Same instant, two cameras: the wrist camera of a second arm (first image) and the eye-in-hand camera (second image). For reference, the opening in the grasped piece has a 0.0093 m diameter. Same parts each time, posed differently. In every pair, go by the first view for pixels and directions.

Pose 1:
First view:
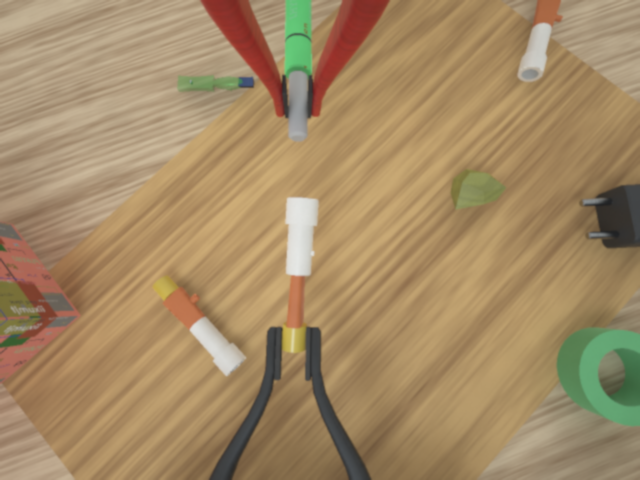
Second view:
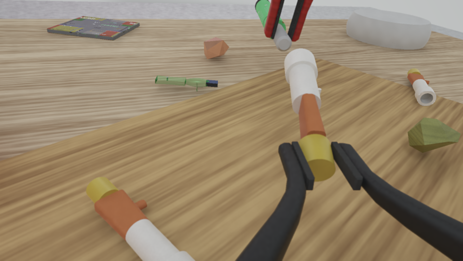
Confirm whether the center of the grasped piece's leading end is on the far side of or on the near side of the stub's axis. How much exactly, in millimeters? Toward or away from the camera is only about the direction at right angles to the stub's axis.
0 mm
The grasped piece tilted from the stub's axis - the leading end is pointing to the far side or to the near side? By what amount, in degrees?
near side, 11.5°
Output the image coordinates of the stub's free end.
[297, 138]
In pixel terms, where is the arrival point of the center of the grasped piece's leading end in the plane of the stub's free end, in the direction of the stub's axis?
[303, 138]

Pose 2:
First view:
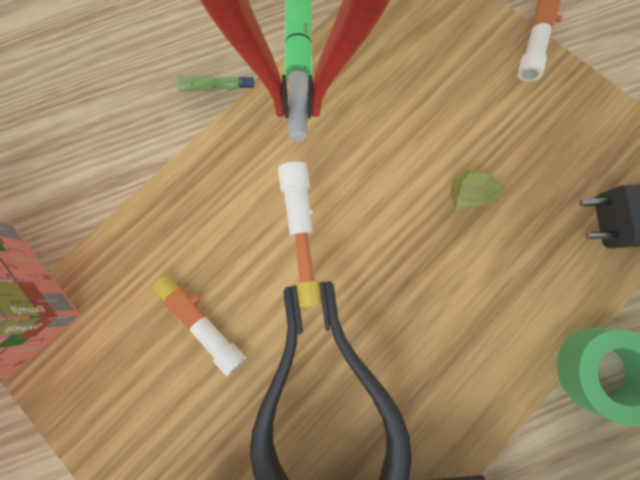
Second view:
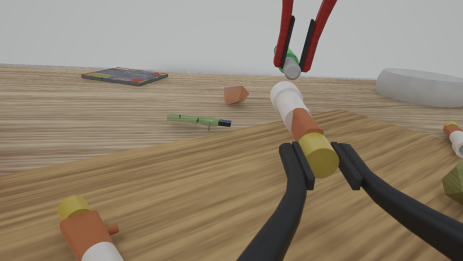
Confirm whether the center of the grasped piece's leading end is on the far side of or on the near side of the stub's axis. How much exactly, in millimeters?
far side, 10 mm
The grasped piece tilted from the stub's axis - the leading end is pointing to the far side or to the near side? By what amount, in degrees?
near side, 4.0°
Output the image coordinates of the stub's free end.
[297, 138]
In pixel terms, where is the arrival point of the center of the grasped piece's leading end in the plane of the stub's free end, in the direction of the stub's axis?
[292, 148]

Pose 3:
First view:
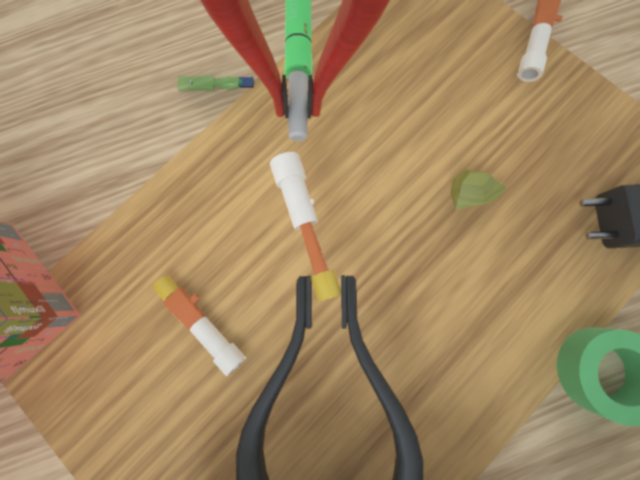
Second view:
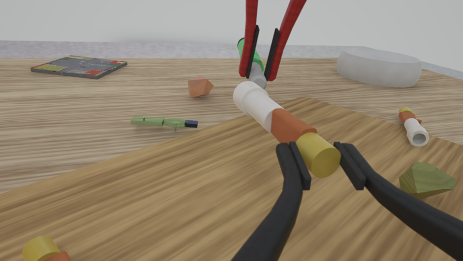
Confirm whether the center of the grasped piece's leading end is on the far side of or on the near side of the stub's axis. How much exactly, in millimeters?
far side, 4 mm
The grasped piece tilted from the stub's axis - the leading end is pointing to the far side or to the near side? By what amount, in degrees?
far side, 2.8°
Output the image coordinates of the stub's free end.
[297, 138]
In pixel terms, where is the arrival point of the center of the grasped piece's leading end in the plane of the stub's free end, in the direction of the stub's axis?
[284, 142]

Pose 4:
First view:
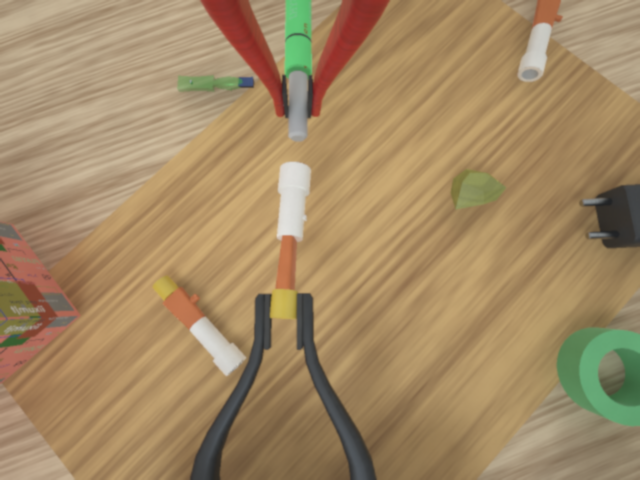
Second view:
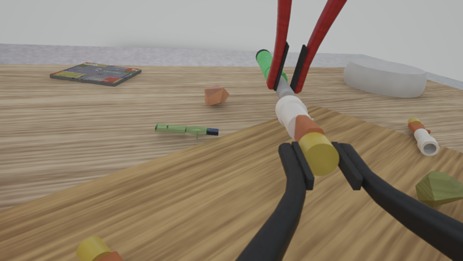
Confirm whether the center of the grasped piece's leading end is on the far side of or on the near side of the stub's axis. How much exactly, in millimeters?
far side, 2 mm
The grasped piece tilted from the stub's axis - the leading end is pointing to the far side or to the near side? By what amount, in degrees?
far side, 5.7°
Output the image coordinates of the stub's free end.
[297, 138]
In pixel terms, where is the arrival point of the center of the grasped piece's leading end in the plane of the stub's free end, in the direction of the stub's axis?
[295, 140]

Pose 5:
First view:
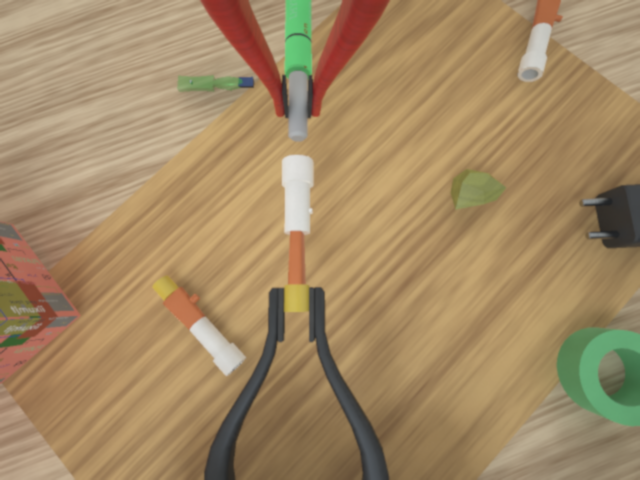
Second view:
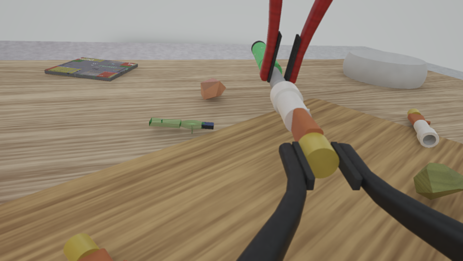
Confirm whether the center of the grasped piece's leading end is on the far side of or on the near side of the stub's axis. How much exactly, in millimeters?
0 mm
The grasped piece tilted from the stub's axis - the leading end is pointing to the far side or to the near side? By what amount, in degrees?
0.0°
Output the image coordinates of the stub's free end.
[297, 138]
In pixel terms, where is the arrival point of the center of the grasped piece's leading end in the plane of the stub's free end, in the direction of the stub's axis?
[297, 138]

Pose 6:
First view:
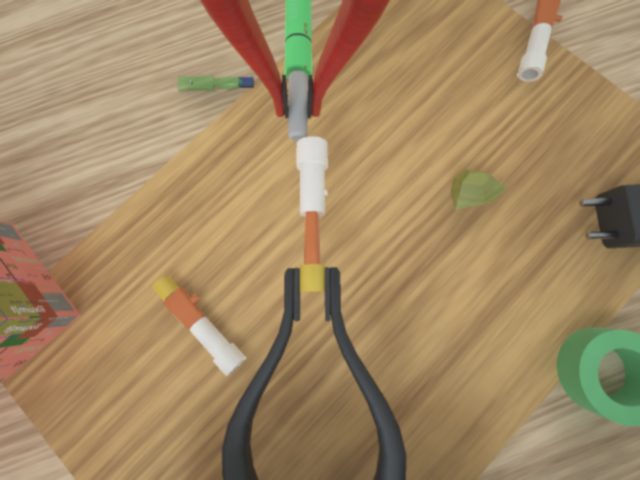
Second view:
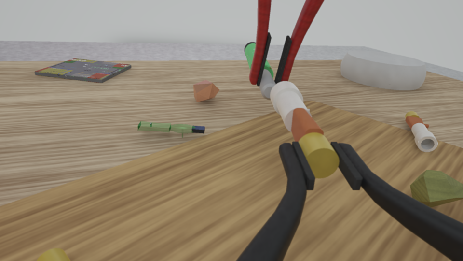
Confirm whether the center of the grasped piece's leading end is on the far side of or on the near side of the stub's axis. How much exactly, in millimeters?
near side, 1 mm
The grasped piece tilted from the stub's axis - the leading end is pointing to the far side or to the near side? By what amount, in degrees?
0.0°
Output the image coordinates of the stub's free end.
[297, 138]
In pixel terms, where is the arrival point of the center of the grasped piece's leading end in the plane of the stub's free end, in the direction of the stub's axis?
[312, 138]
